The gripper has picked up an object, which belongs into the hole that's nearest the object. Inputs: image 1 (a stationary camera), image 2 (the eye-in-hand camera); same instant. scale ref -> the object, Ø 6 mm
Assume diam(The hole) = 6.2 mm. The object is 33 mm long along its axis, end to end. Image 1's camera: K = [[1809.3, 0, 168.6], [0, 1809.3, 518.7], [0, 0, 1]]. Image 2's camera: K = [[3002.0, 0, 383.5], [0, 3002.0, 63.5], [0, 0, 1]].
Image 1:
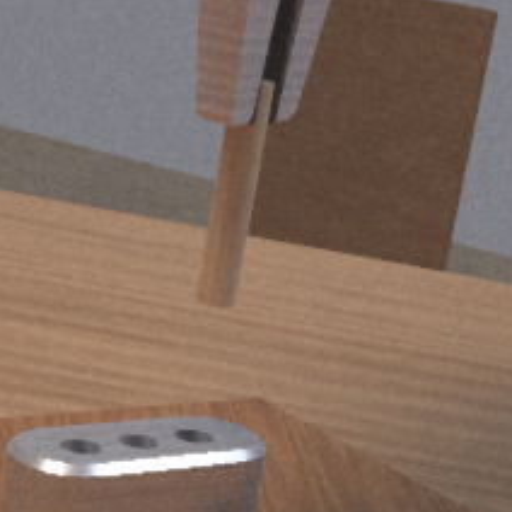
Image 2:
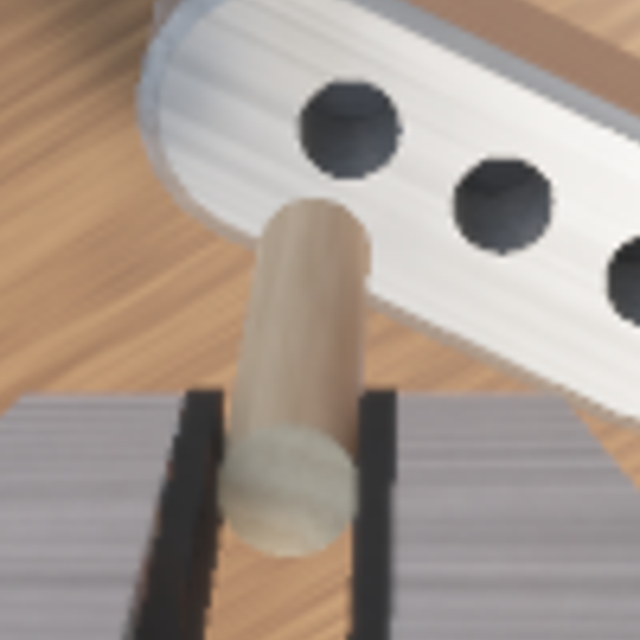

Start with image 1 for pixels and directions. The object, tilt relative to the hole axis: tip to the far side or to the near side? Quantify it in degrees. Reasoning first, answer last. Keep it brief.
Tip at (215, 302)
20 mm back along its center line: (238, 169)
If it were straight, that would be at (236, 170)
The difference has a component of 0.8 px to the far side
At about 1.19 px/mm, that's 0.8 / 1.19 = 0.7 mm
Its back end leans asin(0.7 / 20) = 2° that way, so its tip points to the near side
Answer: Near side, 2 degrees
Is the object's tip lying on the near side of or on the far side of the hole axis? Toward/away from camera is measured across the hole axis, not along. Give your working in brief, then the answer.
Image 1: tip at (215, 302), hole at (194, 436)
Image 2: tip at (314, 252), hole at (349, 129)
Let g be the gap along the axis, d the offset away from image 1's camera, and s the offset to the right in image 1
s ≈ -0.1 mm
In image 1 it looks 20.3 mm out along the axis: 0.95 g + 0.31 d = 20.3
In image 2 it looks -2.2 mm across the axis (right is positive): -0.93 d - 0.36 s = -2.2
Solving: g = 20.6 mm, d = 2.4 mm
Answer: Far side
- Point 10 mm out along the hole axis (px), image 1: (204, 374)
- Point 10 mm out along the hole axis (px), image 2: (352, 176)
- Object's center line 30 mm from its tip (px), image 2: (290, 463)
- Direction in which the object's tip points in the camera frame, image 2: [0.01, -0.24, 0.97]
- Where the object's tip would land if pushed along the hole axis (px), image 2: (313, 146)
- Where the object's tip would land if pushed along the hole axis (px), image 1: (194, 431)
